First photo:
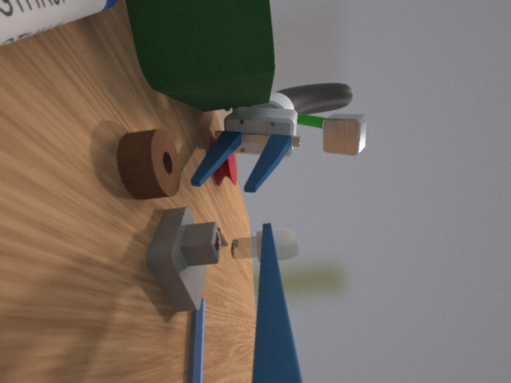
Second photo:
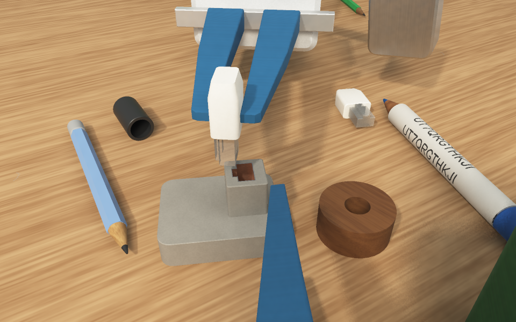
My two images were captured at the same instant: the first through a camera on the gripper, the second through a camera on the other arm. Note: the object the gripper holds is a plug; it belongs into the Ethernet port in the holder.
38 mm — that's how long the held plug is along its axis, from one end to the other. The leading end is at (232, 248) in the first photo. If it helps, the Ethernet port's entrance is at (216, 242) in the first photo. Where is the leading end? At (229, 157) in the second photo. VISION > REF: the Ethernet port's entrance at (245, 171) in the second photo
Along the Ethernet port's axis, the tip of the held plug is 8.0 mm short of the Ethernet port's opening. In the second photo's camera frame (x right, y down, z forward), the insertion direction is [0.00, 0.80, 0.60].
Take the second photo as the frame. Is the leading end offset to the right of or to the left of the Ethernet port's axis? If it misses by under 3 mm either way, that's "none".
left

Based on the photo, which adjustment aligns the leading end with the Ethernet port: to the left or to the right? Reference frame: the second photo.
right

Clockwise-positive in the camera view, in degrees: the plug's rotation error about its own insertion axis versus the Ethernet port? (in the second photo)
12°

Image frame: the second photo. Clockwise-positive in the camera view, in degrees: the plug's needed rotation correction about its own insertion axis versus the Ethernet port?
-12°
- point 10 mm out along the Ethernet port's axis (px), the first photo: (233, 240)
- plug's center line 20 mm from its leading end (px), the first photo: (265, 245)
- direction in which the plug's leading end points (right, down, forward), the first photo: [-0.99, 0.12, 0.06]
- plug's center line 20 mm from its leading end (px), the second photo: (227, 117)
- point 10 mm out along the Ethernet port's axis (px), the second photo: (244, 153)
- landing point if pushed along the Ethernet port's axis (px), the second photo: (230, 172)
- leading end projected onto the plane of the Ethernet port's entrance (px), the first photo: (219, 250)
